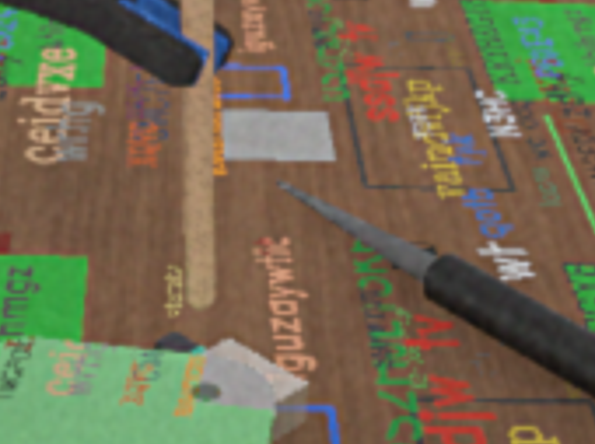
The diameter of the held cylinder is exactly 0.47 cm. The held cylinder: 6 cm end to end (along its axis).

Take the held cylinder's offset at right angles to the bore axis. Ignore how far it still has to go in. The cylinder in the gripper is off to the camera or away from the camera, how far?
Away from the camera, 2.5 mm.

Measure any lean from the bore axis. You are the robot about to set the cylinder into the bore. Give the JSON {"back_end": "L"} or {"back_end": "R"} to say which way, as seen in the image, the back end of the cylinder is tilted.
{"back_end": "L"}

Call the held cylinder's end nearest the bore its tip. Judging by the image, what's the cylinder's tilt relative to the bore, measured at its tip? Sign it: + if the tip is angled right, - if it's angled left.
3°

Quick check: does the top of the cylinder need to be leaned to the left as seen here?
No.

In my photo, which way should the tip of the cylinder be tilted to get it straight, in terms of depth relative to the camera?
Away from the camera

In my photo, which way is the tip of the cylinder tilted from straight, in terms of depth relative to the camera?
Toward the camera

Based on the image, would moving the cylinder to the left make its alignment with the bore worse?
Yes

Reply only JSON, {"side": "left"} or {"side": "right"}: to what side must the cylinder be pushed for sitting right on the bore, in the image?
{"side": "right"}

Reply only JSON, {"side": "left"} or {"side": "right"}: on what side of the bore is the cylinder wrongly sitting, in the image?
{"side": "left"}
